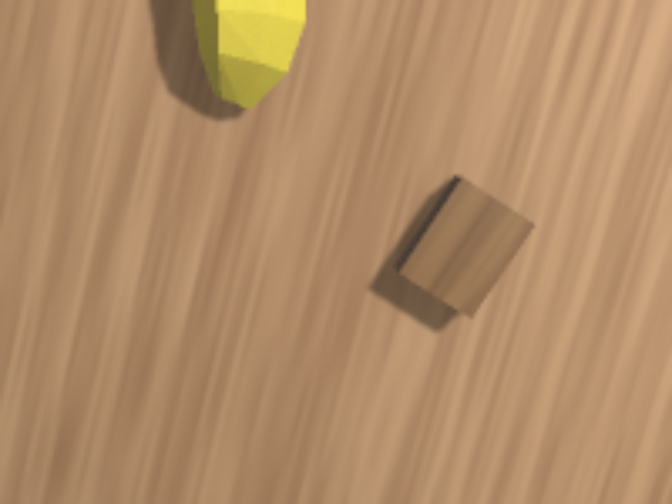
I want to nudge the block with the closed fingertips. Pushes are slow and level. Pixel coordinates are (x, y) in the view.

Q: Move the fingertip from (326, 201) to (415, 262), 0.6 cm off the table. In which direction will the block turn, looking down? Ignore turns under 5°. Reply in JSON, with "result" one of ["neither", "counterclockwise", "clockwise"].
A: {"result": "counterclockwise"}
